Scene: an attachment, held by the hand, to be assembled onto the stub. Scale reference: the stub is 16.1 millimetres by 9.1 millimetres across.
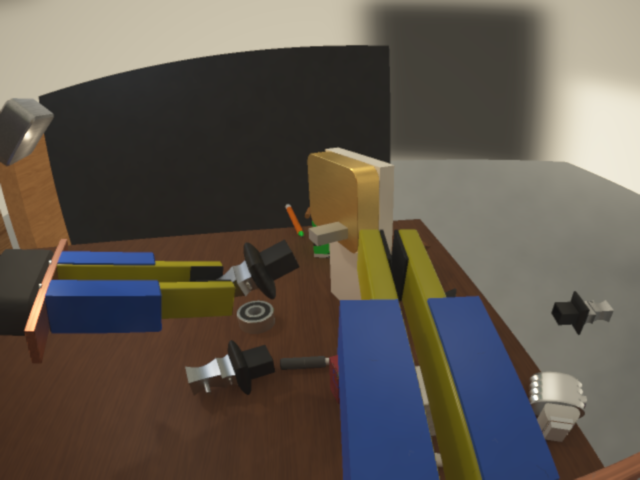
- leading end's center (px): x=292, y=252
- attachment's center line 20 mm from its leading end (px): x=266, y=266
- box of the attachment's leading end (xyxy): [284, 238, 300, 267]
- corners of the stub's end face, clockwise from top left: x=308, y=228, x=317, y=235, x=317, y=246, x=309, y=238
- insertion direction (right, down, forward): [0.90, -0.22, 0.37]
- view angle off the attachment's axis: 88 degrees
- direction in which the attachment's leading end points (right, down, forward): [0.88, -0.46, 0.12]
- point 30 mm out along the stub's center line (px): x=276, y=245
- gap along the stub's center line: 24.9 mm
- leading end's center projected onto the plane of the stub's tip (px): x=324, y=244
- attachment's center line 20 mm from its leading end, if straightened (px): x=265, y=259
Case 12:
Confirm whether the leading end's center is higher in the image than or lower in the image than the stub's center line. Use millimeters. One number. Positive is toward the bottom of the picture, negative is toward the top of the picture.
7.6
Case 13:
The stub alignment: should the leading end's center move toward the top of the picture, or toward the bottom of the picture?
up
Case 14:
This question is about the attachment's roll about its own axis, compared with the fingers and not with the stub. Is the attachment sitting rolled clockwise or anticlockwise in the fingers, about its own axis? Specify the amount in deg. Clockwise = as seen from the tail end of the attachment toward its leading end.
2 degrees anticlockwise
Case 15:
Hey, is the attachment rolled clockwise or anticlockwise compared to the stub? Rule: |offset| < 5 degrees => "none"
none
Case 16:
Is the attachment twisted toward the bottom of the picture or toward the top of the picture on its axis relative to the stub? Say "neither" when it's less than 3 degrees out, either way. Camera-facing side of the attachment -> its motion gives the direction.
neither
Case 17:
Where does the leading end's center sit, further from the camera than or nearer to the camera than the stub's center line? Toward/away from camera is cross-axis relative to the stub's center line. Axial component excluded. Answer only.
nearer
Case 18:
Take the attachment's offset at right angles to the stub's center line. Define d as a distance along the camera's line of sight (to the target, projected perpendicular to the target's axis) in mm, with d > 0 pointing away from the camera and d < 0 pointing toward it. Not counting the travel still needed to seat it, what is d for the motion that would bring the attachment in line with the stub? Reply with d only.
17.6
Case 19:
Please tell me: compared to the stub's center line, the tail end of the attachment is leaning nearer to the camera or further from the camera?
further
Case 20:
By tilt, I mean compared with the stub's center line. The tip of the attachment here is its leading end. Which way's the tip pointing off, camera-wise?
Toward the camera.
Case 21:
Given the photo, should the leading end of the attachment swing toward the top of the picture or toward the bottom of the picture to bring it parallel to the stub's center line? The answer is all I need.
down
